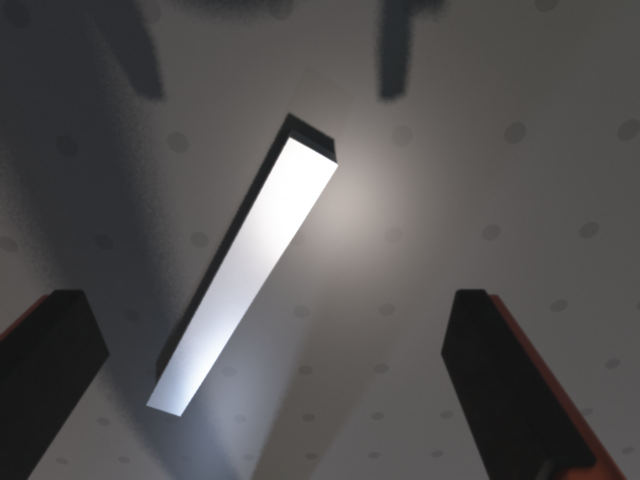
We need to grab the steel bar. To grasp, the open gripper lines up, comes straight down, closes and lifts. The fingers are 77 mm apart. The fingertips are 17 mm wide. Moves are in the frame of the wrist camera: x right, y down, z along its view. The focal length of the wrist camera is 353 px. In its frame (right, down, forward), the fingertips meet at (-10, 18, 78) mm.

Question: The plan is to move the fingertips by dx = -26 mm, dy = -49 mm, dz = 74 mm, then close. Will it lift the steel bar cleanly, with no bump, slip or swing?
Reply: No.

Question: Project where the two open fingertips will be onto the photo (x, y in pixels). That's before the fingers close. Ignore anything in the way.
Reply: (146, 168) and (325, 168)

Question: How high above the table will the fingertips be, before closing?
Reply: 2 mm

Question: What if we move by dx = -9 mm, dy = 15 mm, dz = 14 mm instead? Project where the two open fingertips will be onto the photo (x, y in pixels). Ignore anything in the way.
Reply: (99, 367) and (393, 366)

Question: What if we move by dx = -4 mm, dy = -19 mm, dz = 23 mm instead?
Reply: (136, 238) and (405, 238)

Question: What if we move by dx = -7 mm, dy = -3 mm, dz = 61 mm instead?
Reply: (177, 279) and (372, 279)
